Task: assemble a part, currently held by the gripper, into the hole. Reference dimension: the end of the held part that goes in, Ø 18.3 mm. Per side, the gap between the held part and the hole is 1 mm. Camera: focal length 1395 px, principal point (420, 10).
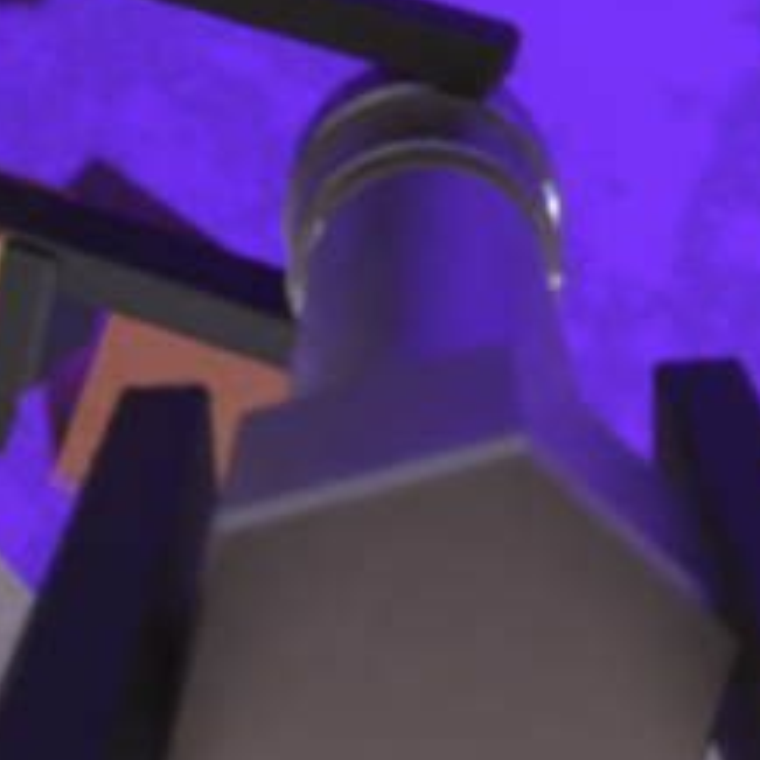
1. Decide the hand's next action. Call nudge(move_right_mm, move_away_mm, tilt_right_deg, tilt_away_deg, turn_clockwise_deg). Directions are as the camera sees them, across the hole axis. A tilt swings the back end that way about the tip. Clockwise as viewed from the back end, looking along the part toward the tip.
nudge(0.0, 4.0, 0, 0, 0)
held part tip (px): (426, 282)
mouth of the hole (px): (425, 275)
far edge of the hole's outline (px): (431, 386)
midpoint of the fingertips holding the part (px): (434, 460)
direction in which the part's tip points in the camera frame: [-0.01, -0.21, 0.98]
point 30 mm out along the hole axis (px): (434, 460)
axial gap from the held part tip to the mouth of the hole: 11 mm
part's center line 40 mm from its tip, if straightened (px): (442, 611)
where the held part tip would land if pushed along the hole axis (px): (423, 230)
